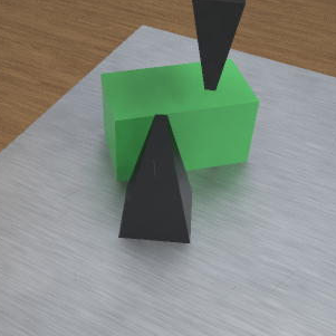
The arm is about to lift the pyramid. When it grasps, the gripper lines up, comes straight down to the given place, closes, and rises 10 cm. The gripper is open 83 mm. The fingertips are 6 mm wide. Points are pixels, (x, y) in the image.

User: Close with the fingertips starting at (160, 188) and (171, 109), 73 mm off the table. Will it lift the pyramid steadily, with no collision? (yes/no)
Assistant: yes
